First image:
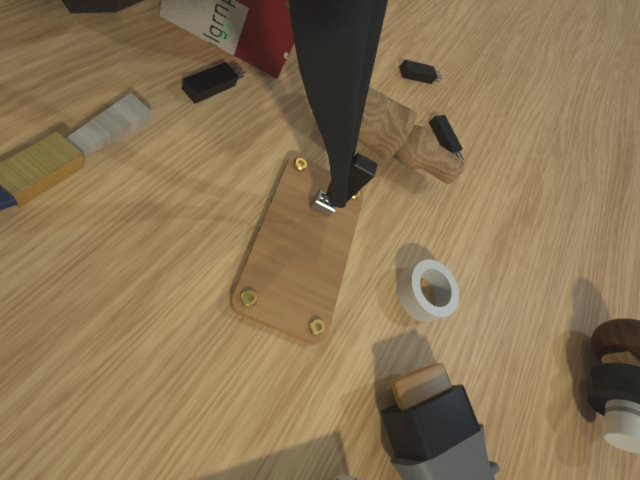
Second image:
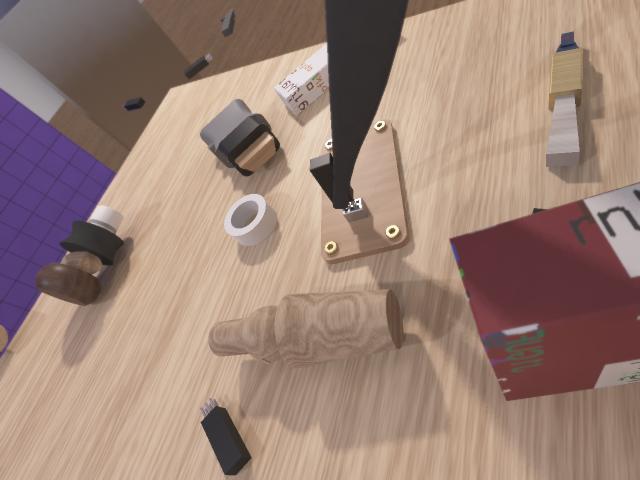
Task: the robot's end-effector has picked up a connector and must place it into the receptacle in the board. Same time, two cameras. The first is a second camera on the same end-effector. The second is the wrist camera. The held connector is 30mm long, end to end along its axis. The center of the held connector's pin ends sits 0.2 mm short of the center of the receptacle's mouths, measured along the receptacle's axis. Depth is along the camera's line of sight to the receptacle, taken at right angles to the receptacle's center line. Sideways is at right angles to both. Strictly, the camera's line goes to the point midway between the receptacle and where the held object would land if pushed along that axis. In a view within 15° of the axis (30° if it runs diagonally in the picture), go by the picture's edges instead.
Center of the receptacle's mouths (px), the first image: (327, 199)
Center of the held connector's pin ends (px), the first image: (330, 200)
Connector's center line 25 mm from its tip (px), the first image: (360, 170)
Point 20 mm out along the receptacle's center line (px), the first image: (351, 175)
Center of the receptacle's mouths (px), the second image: (352, 205)
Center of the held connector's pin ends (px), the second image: (349, 206)
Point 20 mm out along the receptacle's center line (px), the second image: (332, 177)
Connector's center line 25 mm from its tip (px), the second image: (324, 168)
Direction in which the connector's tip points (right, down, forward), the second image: [0.44, 0.51, 0.74]
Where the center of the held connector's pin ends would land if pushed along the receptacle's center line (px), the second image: (349, 206)
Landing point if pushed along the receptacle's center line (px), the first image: (330, 200)

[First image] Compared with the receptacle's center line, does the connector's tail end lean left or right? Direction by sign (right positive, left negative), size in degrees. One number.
0

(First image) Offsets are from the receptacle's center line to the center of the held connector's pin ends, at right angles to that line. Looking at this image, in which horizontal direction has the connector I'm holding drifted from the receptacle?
To the right.

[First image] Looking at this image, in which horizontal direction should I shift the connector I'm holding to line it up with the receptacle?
To the left.

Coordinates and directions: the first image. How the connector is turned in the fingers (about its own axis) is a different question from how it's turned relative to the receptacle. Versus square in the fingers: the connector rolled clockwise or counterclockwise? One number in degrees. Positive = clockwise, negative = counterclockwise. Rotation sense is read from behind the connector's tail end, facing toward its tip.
0
